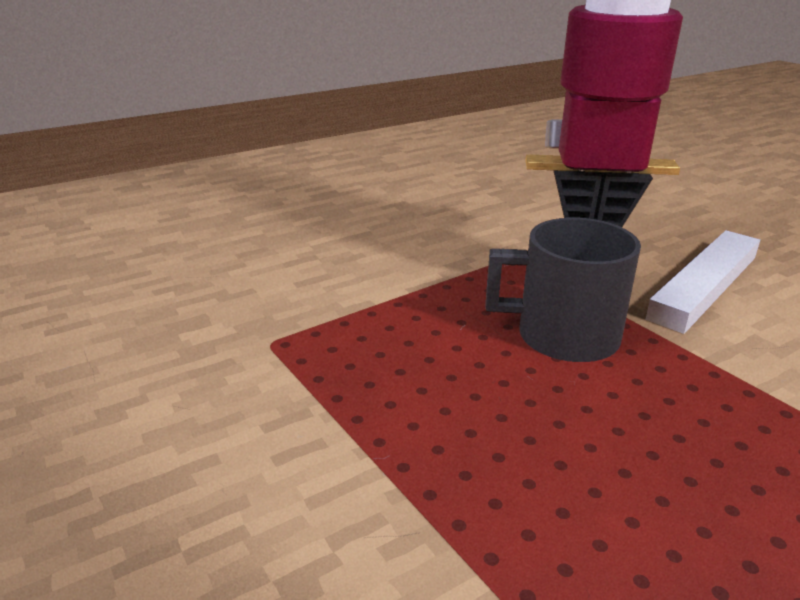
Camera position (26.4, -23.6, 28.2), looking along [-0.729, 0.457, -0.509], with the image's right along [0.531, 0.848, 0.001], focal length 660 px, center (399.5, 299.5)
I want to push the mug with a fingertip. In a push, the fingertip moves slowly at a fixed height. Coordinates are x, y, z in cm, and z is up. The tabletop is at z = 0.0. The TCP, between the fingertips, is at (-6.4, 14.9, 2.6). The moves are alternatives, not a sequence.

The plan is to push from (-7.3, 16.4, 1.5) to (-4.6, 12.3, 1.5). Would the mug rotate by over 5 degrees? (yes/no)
no

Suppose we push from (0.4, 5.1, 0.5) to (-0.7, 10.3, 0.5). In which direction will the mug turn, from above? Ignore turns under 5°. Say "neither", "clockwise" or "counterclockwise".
counterclockwise

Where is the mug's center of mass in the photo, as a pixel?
(567, 294)

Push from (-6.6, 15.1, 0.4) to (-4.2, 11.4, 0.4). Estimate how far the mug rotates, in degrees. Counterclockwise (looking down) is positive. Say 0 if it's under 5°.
0

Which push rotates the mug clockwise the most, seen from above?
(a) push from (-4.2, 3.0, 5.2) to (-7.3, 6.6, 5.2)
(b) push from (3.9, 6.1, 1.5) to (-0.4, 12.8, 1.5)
(a)
